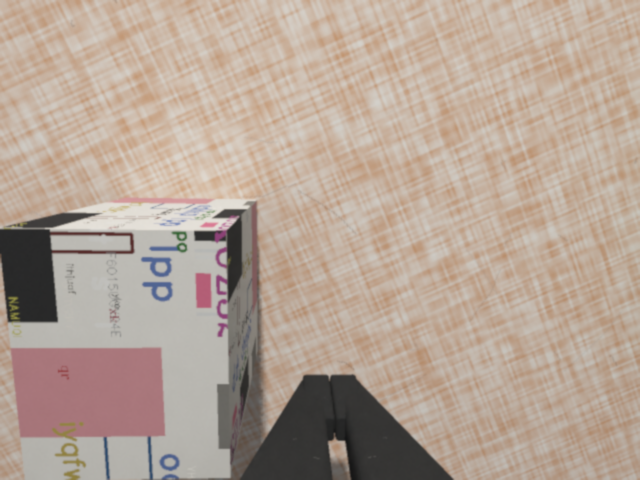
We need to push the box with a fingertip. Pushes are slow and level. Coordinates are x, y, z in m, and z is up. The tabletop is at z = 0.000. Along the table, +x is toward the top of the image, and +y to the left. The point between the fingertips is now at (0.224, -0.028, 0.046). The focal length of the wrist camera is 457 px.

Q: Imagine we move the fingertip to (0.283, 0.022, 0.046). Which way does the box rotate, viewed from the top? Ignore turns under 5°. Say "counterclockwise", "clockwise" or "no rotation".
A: counterclockwise

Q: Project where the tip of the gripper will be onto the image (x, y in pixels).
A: (155, 196)

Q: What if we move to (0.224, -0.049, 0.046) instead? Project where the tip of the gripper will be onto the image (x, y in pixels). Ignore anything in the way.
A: (395, 383)

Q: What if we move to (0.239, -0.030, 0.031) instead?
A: (333, 321)
